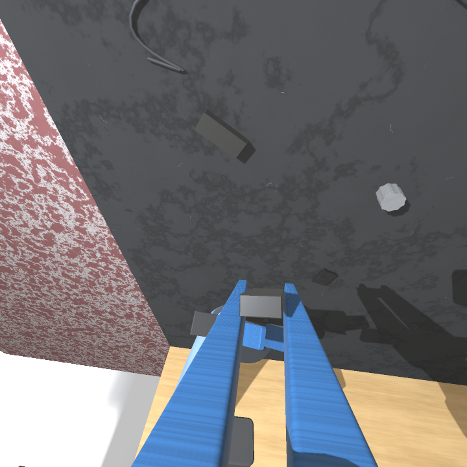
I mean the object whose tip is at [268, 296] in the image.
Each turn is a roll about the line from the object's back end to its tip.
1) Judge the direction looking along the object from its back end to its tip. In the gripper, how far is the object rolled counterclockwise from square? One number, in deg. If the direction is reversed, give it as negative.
3
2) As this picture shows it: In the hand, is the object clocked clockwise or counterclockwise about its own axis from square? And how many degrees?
counterclockwise, 3°
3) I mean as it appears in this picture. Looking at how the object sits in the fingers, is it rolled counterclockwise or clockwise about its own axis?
counterclockwise
